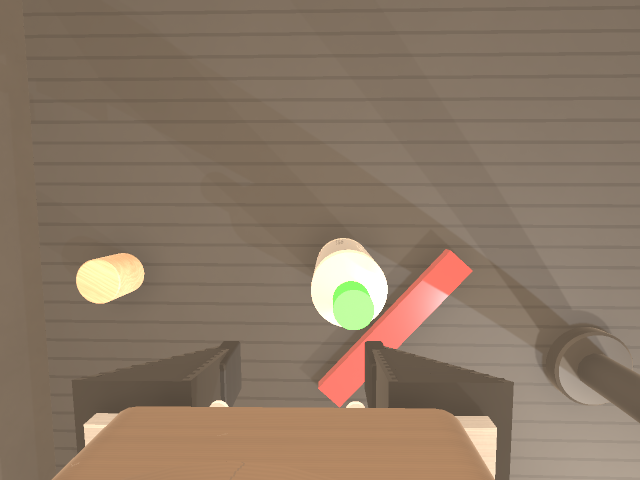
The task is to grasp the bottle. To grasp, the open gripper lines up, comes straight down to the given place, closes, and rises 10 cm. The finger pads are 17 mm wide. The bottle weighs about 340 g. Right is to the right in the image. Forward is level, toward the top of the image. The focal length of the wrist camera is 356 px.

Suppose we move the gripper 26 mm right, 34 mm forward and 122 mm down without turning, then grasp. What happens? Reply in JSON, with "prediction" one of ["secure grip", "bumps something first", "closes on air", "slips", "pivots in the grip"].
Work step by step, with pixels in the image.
Open fingertips: (317, 244) and (384, 244)
Their height above the table: 170 mm
Way in: clear.
Between the pads: nothing. They close 20 mm to the side of it.
Answer: {"prediction": "closes on air"}
